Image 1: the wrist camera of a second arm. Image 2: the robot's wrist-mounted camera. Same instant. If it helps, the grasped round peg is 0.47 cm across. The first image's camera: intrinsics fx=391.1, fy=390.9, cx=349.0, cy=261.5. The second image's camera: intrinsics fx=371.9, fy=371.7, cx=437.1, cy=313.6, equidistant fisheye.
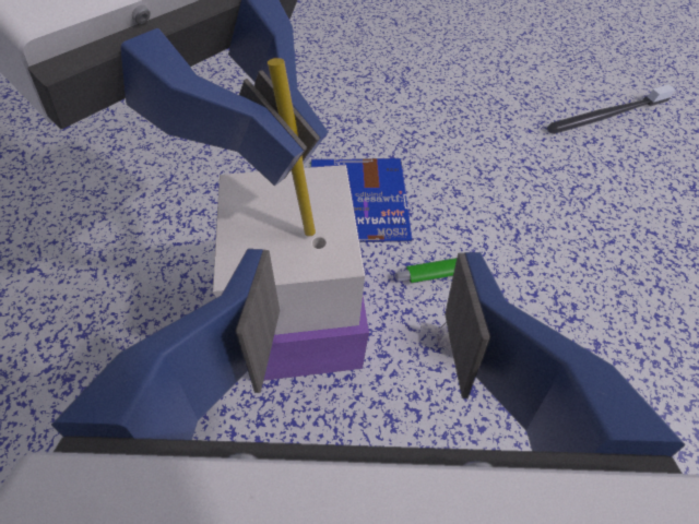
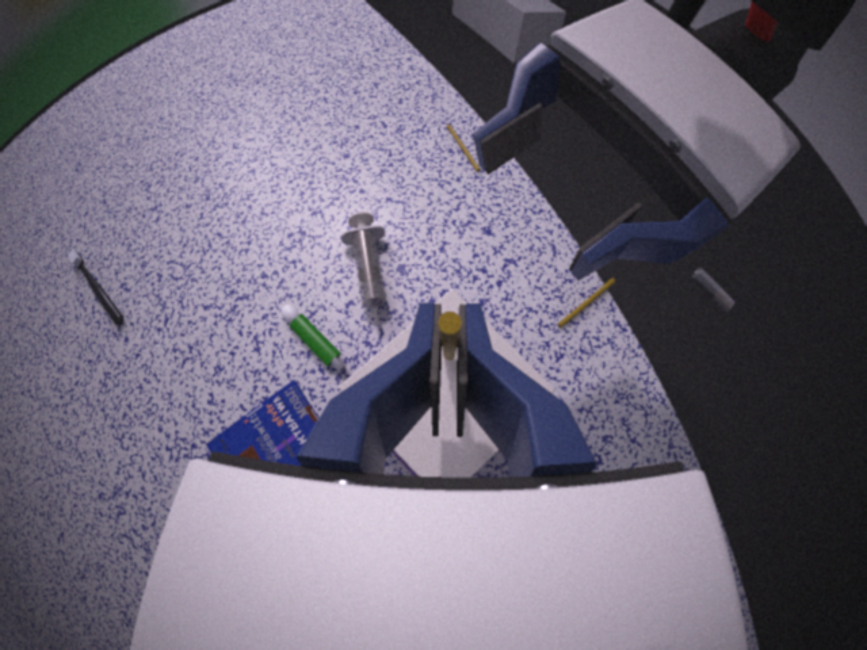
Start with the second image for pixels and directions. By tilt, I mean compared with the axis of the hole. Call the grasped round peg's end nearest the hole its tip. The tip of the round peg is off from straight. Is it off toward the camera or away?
away
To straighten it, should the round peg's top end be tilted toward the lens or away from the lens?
Away from the lens, 10 degrees.
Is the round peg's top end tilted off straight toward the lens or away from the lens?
Toward the lens, 10 degrees.
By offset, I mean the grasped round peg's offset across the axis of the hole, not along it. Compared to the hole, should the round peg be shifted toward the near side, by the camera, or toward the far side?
Toward the far side, 4.8 mm.
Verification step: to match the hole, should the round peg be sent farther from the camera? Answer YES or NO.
YES
